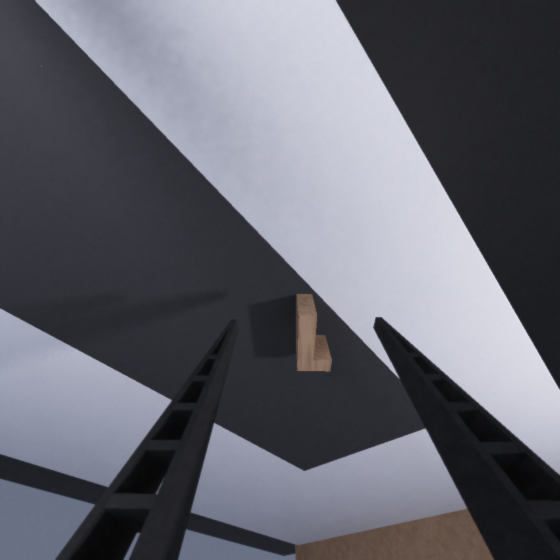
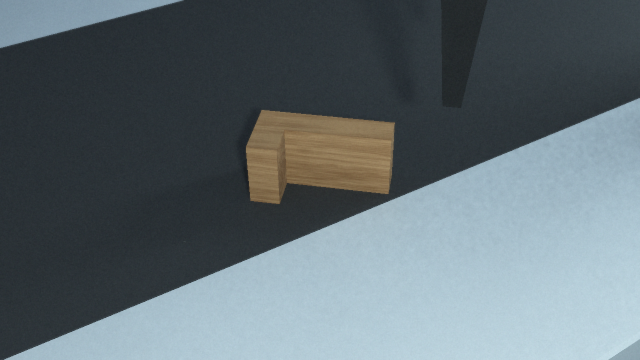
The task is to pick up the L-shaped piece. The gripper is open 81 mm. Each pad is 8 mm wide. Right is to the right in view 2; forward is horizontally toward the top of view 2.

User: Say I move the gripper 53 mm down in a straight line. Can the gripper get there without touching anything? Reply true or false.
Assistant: true
